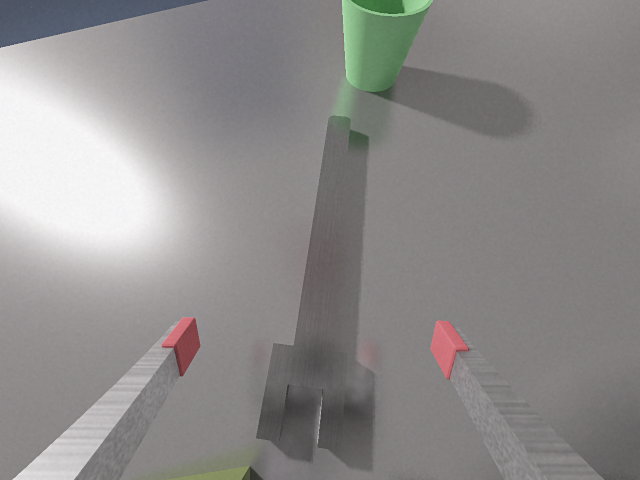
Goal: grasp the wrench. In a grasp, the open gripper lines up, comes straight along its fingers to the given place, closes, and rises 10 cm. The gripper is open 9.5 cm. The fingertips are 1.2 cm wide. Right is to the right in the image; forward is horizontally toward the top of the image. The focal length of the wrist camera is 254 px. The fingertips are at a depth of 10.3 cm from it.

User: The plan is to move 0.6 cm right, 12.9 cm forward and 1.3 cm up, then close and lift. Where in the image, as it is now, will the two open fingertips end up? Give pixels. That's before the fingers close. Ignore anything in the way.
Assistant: [244, 88] and [411, 92]

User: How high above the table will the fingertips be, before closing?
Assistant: 8.1 cm

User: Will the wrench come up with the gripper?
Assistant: No

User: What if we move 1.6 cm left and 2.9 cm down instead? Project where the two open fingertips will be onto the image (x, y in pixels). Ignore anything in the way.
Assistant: [190, 336] and [378, 339]

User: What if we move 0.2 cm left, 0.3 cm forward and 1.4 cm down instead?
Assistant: [208, 328] and [414, 330]

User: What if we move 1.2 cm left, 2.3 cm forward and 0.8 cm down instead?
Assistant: [189, 281] and [391, 283]
